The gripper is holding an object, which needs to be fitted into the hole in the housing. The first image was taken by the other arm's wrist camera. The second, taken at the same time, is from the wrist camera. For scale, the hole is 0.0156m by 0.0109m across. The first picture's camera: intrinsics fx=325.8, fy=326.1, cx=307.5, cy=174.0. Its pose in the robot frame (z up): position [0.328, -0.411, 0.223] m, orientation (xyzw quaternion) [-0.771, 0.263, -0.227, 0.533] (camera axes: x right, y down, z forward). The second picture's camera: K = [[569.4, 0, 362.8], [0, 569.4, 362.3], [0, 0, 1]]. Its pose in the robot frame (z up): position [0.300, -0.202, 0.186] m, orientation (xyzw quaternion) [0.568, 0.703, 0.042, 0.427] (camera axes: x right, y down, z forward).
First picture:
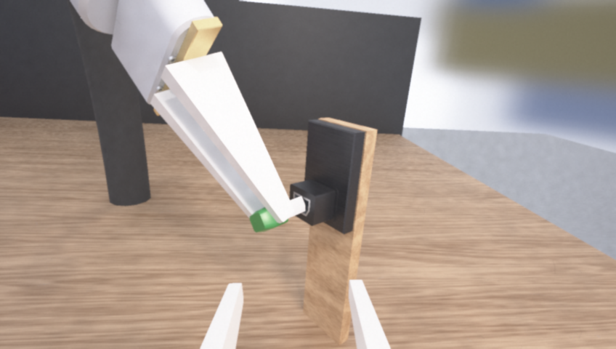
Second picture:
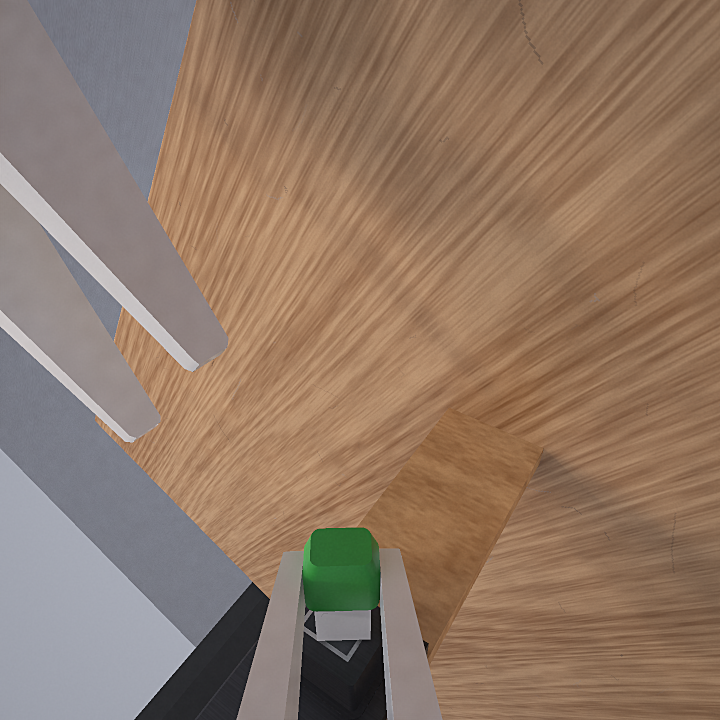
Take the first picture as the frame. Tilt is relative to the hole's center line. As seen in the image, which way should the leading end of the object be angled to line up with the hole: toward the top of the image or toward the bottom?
bottom

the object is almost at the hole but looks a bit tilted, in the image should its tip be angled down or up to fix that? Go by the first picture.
its tip should be angled down.

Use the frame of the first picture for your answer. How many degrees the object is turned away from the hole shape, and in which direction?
35° counterclockwise

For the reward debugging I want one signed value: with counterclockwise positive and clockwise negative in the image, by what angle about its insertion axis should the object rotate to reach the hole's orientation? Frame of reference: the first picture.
-35°

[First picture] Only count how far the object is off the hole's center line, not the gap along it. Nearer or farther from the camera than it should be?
farther

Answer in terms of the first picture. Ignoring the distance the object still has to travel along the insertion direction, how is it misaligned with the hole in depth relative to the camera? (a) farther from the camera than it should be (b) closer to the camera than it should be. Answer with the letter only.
a

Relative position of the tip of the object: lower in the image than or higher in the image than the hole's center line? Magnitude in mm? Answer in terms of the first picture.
0 mm
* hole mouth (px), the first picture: (301, 204)
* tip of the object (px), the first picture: (298, 205)
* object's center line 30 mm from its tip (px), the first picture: (263, 219)
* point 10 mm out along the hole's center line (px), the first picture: (289, 207)
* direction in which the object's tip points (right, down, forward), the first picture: [0.73, -0.25, 0.63]
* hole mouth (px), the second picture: (335, 624)
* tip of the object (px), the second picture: (343, 623)
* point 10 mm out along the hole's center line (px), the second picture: (333, 608)
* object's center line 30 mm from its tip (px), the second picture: (341, 559)
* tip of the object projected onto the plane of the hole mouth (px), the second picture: (343, 624)
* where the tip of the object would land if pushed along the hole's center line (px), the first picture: (299, 205)
